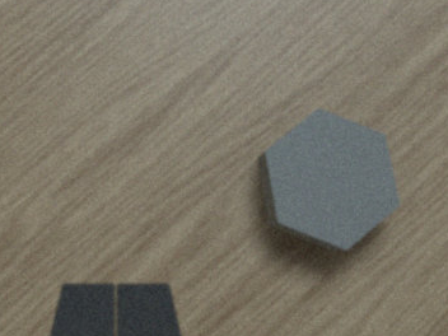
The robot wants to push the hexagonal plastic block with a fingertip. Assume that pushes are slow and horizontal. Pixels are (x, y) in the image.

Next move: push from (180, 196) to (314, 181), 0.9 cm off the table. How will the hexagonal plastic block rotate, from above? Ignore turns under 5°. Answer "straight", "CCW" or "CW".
straight
